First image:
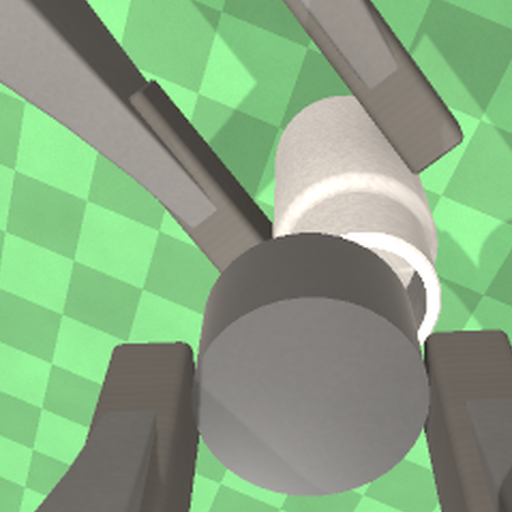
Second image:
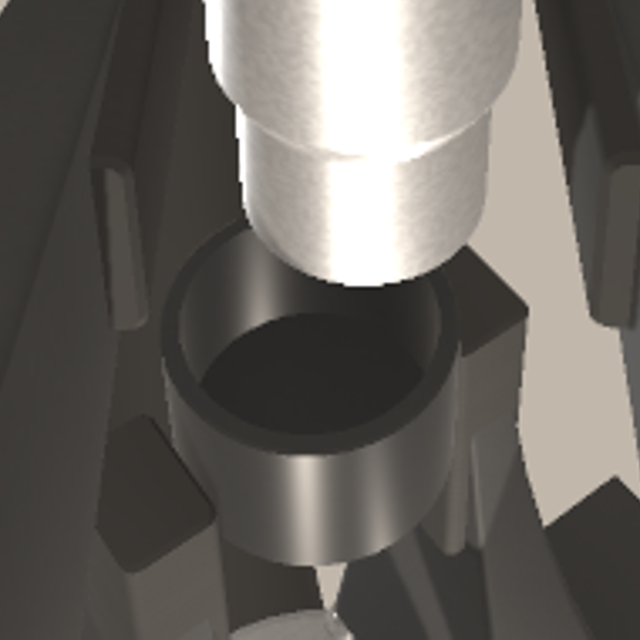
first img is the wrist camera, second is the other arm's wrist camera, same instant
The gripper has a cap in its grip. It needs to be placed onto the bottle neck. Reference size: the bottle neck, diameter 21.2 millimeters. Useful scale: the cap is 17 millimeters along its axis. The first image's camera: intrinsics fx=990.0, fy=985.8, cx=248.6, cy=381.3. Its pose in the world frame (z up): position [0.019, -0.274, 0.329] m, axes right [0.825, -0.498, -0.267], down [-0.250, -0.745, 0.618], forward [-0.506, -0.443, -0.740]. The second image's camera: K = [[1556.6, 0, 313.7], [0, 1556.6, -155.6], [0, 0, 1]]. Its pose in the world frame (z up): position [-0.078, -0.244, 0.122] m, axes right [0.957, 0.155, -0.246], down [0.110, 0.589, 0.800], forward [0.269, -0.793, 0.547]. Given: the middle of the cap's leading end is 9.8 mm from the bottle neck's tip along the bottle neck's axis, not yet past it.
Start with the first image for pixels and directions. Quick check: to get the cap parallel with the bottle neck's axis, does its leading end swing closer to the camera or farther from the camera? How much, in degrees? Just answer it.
0°
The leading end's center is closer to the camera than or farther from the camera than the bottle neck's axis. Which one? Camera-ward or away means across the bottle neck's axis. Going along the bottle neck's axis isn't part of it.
Closer
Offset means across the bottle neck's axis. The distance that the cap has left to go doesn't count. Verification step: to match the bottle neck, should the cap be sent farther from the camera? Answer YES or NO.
YES
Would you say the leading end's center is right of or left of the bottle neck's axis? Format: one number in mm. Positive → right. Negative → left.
-7.5
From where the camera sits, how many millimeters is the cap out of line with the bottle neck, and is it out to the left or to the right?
7.5 mm, to the left
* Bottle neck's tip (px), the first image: (363, 305)
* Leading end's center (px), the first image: (307, 328)
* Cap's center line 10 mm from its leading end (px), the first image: (308, 369)
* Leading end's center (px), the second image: (309, 317)
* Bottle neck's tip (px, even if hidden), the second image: (363, 187)
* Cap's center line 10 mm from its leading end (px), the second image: (312, 384)
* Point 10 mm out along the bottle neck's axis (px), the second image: (364, 261)
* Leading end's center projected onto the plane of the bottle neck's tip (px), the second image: (306, 245)
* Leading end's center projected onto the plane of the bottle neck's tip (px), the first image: (306, 293)
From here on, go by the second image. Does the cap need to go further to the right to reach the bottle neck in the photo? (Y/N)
Y
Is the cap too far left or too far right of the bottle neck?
left
